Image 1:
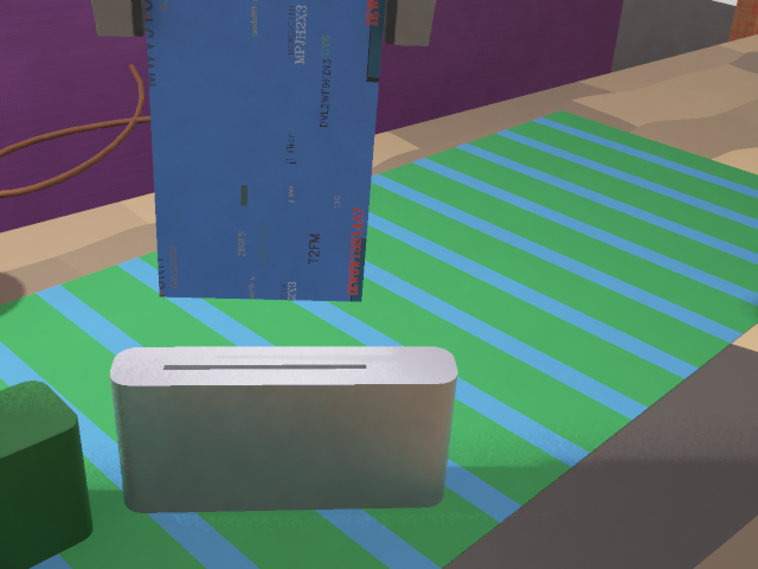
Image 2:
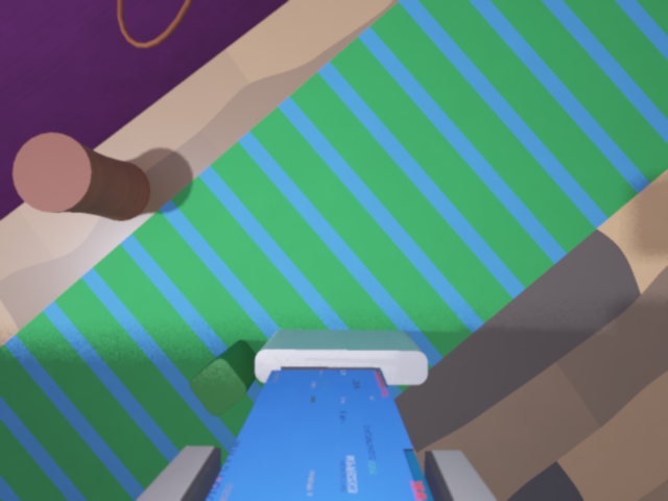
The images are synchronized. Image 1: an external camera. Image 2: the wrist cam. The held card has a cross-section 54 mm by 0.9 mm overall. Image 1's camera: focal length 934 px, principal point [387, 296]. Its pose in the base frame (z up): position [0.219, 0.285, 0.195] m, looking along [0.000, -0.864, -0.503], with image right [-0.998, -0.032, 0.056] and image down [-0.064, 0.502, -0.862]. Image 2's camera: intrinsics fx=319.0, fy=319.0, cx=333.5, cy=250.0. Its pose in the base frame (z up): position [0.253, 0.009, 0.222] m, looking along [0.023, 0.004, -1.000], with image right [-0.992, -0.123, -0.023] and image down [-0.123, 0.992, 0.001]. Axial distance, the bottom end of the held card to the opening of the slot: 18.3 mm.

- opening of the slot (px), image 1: [266, 367]
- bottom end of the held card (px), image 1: [261, 299]
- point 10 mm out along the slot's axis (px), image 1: [265, 336]
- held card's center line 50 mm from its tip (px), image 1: [264, 122]
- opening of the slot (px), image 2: [330, 368]
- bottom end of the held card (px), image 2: [326, 370]
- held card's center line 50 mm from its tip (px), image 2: [323, 428]
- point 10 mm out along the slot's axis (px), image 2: [329, 375]
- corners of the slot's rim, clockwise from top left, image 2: [280, 366], [380, 367], [380, 371], [280, 369]
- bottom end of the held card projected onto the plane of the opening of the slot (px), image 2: [328, 358]
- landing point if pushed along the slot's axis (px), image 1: [262, 355]

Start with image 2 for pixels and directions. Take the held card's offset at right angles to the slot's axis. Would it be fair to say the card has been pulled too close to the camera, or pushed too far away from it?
pulled

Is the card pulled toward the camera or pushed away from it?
pulled

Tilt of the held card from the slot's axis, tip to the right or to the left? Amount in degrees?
left, 1°

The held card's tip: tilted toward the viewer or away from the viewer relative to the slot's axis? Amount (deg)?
0°
